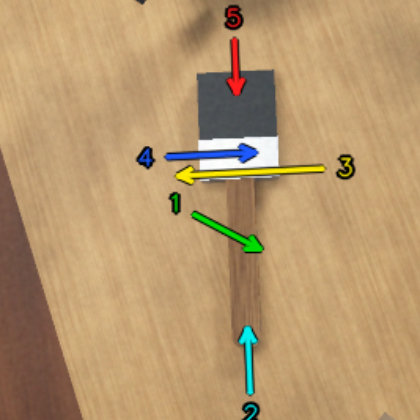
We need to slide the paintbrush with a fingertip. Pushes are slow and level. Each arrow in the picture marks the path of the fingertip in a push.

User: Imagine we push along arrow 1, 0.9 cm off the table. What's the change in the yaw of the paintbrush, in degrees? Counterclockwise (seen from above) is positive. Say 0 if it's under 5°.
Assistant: 18
